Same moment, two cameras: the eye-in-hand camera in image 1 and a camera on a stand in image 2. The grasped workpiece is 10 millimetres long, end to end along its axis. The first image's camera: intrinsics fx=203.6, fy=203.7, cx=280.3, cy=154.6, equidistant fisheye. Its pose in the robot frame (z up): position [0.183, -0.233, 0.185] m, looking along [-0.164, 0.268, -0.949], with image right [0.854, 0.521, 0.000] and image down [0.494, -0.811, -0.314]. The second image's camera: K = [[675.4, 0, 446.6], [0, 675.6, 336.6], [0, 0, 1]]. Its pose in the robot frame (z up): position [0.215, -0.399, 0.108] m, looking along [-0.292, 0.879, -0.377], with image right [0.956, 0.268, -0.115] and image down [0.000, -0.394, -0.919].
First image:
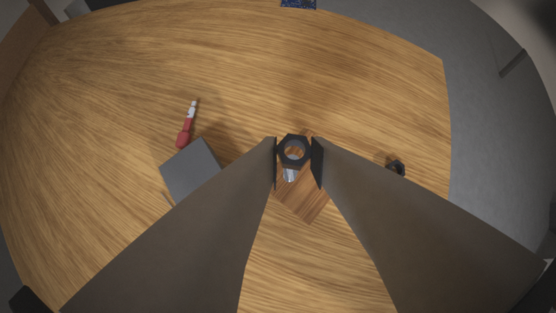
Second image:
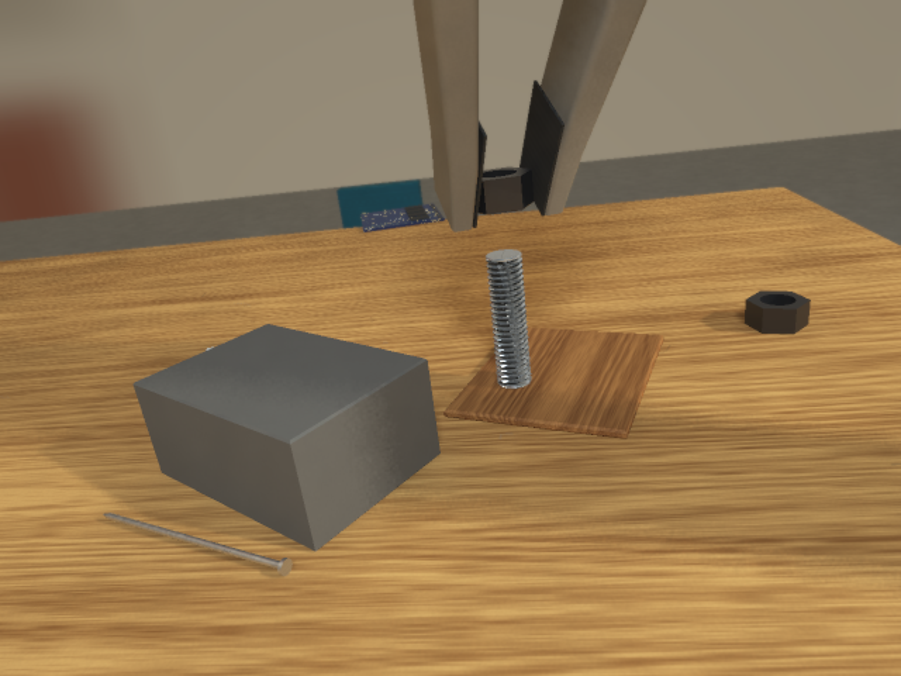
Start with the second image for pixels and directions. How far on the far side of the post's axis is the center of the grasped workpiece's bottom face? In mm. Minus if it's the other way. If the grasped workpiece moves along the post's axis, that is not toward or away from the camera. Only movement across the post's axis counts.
+0.1
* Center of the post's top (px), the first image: (292, 161)
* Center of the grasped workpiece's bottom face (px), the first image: (293, 154)
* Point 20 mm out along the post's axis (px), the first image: (294, 152)
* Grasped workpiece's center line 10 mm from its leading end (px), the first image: (294, 149)
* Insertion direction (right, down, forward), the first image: [0.00, 0.31, 0.95]
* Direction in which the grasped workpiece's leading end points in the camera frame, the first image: [0.00, 0.31, 0.95]
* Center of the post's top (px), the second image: (503, 254)
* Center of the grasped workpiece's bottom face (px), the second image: (499, 206)
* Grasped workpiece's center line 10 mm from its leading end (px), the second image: (496, 174)
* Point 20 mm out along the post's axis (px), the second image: (498, 191)
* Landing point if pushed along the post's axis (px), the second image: (503, 254)
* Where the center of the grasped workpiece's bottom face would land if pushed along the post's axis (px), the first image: (292, 161)
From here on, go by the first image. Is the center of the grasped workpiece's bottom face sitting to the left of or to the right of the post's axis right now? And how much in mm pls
0.0 mm
